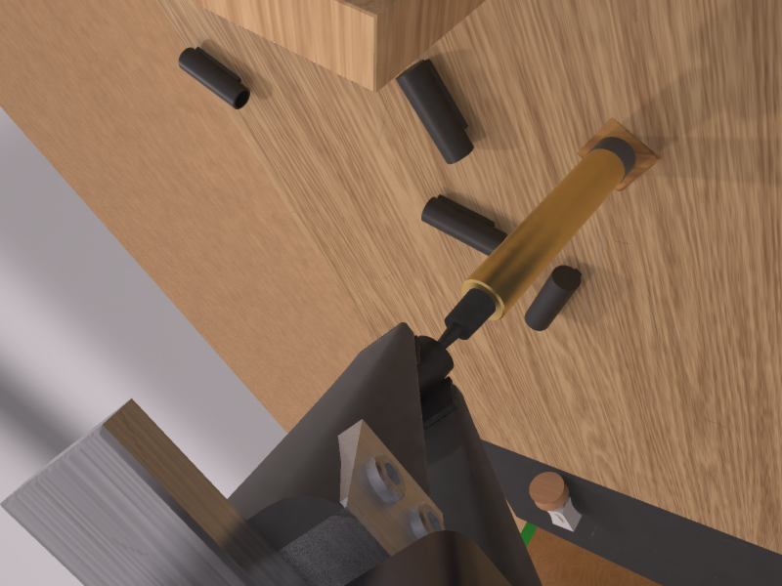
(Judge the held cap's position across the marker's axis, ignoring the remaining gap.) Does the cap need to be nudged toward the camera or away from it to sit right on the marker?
Toward it

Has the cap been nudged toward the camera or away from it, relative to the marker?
Away from it

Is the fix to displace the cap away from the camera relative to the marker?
No
